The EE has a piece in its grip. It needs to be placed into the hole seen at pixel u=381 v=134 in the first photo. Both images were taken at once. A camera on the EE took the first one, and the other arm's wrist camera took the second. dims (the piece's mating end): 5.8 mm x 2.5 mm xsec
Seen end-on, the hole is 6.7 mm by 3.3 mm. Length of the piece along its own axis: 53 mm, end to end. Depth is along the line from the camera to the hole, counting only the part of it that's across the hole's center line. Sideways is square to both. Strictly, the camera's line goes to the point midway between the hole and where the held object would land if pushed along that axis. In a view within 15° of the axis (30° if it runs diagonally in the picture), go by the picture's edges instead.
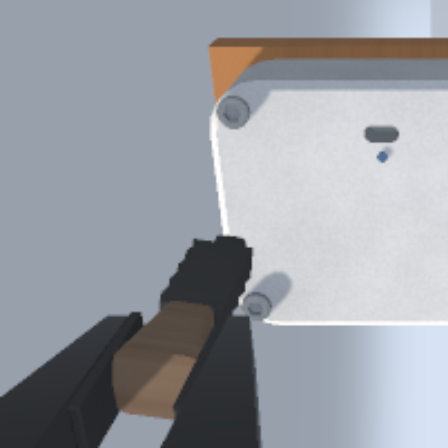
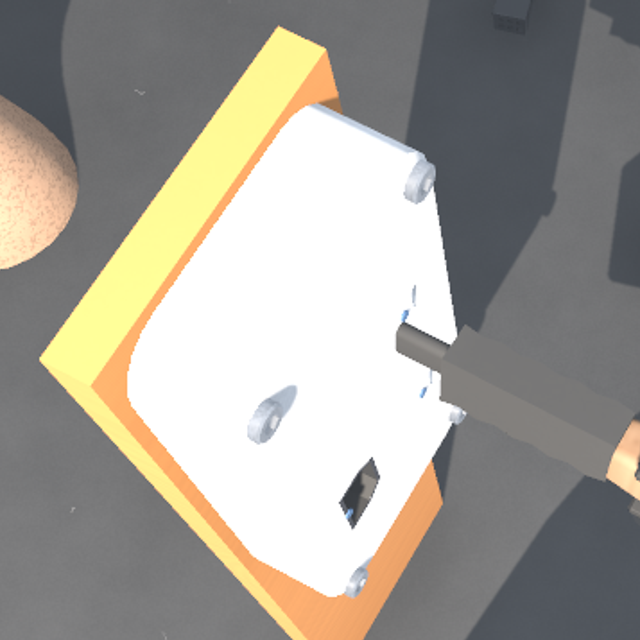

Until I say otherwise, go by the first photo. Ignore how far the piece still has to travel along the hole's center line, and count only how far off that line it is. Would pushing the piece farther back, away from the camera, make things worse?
Yes

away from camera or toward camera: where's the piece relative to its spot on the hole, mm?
away from camera, 28.7 mm

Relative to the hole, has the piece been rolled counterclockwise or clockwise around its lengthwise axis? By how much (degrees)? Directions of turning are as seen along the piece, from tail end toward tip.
clockwise, 10°

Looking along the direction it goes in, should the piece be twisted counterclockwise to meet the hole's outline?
Yes.

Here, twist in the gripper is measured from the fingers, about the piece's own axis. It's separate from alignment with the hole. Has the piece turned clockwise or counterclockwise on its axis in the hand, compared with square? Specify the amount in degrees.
clockwise, 10°

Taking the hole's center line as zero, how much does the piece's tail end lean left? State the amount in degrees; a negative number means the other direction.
-1

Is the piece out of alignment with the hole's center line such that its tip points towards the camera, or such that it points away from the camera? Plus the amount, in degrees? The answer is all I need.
away, 1°

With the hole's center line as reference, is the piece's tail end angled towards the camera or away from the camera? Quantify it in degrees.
towards, 1°

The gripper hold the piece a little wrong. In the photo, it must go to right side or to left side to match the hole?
Right side

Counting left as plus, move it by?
-17.1 mm

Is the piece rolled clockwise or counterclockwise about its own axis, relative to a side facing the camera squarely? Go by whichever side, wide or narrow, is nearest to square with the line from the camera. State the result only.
counterclockwise
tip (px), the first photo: [231, 241]
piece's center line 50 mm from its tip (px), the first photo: [163, 373]
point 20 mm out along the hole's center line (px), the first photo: [370, 168]
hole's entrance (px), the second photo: [417, 292]
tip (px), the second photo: [399, 336]
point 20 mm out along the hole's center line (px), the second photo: [528, 347]
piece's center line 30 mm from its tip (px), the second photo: [598, 437]
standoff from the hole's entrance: 10.5 mm
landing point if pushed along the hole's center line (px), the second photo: [332, 302]
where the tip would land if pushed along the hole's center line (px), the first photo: [242, 221]
